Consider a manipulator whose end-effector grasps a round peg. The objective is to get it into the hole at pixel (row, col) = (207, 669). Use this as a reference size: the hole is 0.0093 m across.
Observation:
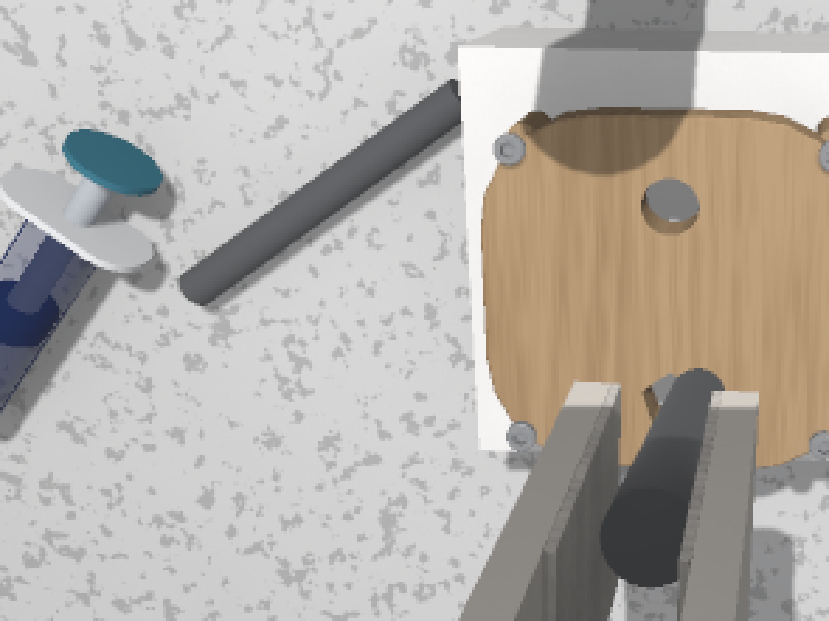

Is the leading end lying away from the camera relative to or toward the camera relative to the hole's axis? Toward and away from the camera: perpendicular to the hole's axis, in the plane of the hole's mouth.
Away
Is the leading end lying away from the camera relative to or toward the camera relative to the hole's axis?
Away
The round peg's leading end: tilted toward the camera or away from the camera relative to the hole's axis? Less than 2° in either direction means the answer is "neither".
Away
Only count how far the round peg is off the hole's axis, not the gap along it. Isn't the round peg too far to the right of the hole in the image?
Yes
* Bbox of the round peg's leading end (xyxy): [669, 368, 725, 424]
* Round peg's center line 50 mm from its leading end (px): [671, 475]
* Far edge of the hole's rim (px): [662, 234]
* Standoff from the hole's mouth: 22.0 mm
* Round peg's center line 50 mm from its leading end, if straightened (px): [657, 601]
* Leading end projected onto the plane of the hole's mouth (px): [708, 340]
